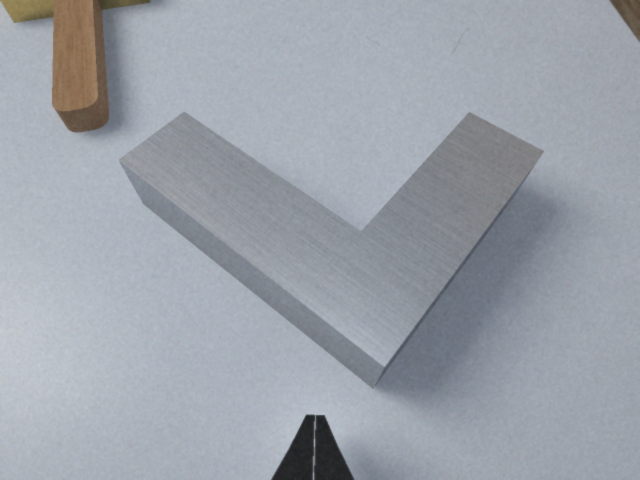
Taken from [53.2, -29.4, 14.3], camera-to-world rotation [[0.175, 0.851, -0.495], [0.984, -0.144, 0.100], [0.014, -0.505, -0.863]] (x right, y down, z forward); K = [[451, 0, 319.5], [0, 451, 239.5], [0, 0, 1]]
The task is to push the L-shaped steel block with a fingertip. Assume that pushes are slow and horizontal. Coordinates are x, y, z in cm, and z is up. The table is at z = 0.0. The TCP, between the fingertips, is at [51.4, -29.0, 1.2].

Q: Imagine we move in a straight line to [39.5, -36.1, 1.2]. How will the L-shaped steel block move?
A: It slides along with almost no turn.

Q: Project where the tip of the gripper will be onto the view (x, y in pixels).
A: [82, 136]
